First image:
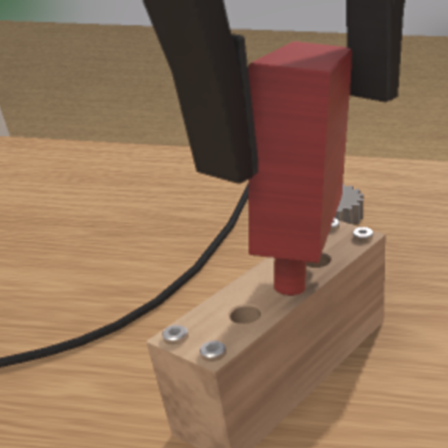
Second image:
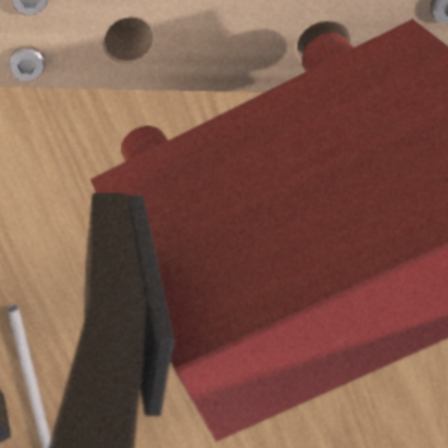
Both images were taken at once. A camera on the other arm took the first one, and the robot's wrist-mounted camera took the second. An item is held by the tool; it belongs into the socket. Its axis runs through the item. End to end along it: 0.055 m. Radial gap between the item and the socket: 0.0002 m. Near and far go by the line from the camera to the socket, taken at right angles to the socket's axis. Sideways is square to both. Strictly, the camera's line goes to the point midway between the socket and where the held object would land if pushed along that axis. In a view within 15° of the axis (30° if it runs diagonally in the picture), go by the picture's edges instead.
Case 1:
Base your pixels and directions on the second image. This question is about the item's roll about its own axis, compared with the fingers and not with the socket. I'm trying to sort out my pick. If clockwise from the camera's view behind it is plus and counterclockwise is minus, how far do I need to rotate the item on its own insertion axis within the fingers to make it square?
27.4°
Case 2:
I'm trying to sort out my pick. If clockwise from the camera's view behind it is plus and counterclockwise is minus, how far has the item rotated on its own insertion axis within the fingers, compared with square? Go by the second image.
-27.4°
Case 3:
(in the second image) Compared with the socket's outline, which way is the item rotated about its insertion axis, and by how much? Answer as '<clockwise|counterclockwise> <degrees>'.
counterclockwise 27.4
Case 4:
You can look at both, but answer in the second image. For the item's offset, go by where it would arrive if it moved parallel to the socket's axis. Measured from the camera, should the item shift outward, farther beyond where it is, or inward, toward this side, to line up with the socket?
Inward
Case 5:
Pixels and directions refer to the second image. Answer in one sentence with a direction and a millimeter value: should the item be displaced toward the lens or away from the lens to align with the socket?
It should be displaced 6 mm toward the lens.
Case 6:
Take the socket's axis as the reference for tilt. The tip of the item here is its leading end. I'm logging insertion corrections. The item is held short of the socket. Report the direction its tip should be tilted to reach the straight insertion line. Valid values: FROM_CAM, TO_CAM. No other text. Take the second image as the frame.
FROM_CAM
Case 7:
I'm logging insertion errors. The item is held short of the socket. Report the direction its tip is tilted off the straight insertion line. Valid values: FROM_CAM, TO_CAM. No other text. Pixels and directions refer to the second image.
TO_CAM
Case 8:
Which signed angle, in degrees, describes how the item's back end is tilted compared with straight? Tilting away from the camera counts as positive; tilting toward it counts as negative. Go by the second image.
+4.9°
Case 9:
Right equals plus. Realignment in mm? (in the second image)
3 mm
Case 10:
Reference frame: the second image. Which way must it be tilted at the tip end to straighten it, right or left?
right
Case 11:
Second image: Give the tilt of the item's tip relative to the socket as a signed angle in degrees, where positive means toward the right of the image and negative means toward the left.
-9.1°
